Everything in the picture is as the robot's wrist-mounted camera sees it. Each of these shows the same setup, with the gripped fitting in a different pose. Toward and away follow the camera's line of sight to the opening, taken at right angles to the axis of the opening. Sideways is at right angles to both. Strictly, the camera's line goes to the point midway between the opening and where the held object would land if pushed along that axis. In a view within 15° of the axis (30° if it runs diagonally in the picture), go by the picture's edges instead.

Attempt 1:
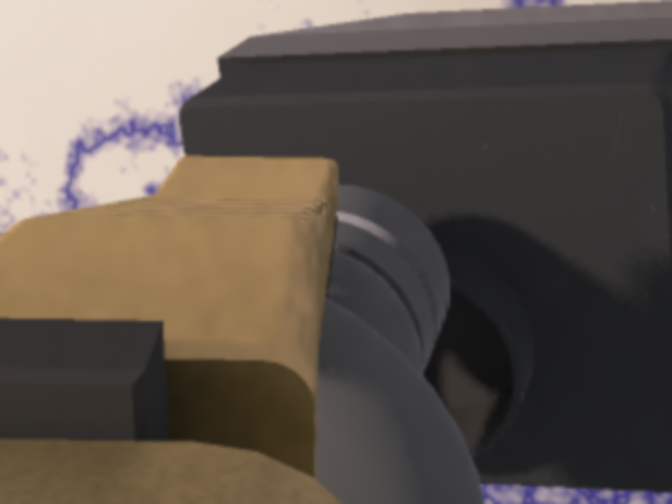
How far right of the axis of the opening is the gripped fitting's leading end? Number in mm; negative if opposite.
-14.7

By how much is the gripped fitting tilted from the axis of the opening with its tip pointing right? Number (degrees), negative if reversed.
-3

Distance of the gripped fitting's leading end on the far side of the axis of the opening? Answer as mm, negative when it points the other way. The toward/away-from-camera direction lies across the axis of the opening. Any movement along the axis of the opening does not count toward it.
-10.0

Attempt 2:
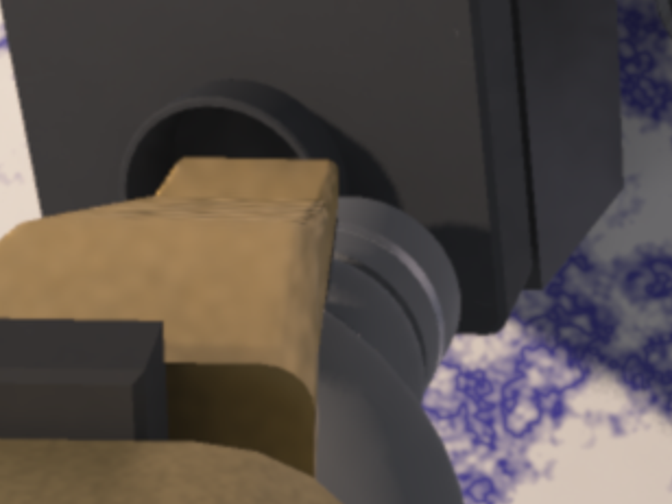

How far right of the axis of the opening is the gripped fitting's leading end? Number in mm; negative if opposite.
22.8

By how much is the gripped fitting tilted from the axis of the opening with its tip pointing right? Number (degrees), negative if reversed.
0

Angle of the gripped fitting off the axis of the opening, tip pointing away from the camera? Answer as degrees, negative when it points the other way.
0

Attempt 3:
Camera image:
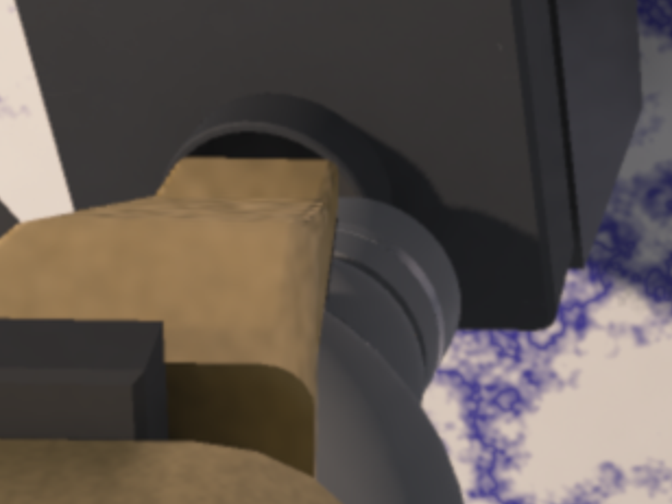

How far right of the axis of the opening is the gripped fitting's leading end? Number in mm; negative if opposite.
16.2

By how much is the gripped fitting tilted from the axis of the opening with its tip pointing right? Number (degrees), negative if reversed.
6

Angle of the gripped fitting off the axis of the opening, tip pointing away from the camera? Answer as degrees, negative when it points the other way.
7

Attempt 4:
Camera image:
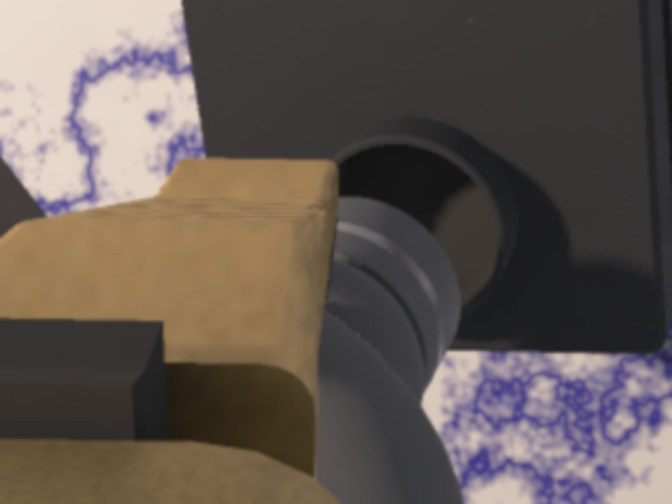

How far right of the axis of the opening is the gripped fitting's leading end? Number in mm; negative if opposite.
-0.1

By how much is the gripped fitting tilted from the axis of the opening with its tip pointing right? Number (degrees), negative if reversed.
0

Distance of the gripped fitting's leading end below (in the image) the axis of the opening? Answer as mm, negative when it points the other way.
-0.2

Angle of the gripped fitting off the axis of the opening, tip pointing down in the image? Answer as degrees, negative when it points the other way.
0

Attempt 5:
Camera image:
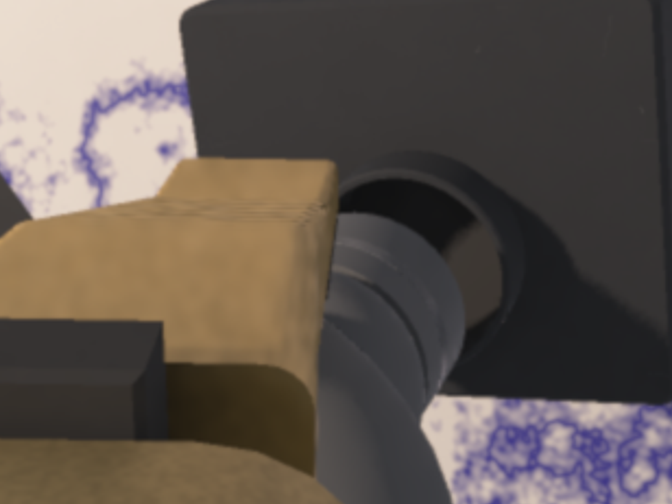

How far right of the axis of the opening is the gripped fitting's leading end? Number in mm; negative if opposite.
-1.8

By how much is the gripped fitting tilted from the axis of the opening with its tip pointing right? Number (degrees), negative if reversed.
0

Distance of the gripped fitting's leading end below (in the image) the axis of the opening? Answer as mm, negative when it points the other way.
0.9

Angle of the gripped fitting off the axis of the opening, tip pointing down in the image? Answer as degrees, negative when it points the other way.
0

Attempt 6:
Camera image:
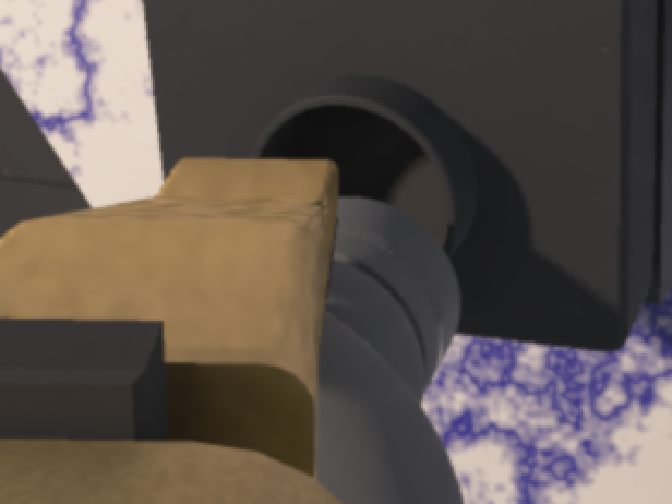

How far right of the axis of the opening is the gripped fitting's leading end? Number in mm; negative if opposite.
9.6

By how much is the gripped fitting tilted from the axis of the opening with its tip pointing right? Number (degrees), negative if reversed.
-2

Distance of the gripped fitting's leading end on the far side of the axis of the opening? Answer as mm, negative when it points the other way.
5.2

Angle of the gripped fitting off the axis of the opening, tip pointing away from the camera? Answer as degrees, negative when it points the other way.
5

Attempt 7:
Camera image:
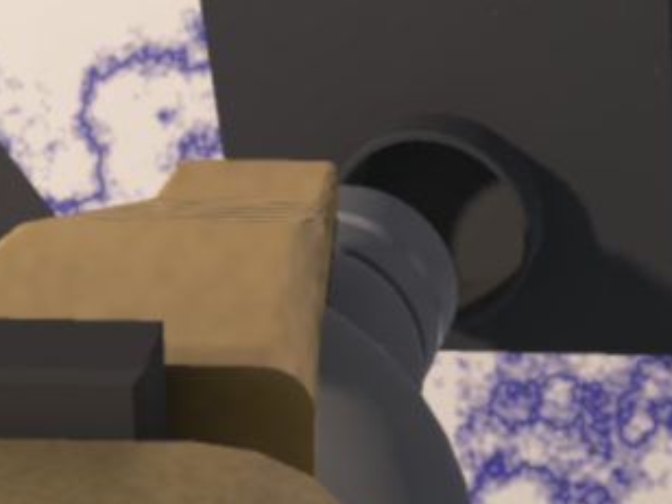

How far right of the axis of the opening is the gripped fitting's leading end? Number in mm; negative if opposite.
-5.0

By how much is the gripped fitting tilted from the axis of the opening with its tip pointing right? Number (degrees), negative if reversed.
-1

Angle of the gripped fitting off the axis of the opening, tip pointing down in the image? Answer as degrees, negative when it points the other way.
-1

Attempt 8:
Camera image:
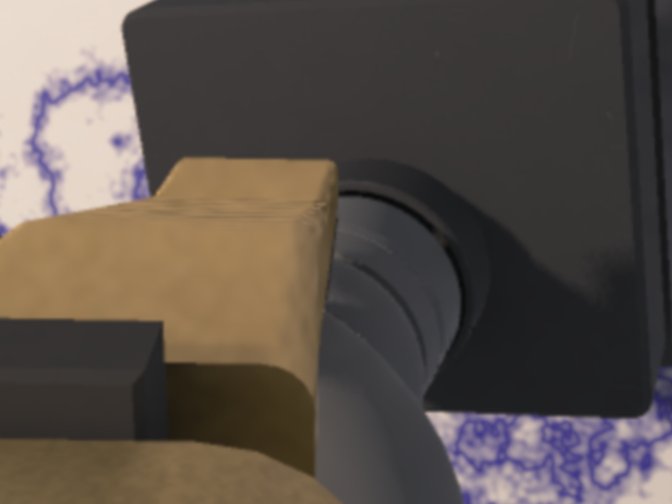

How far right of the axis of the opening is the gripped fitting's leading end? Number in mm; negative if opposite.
0.0

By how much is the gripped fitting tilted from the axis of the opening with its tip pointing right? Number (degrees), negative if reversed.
0

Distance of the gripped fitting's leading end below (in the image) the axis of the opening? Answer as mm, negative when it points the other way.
0.0

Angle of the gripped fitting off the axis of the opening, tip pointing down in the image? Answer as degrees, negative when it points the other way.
0
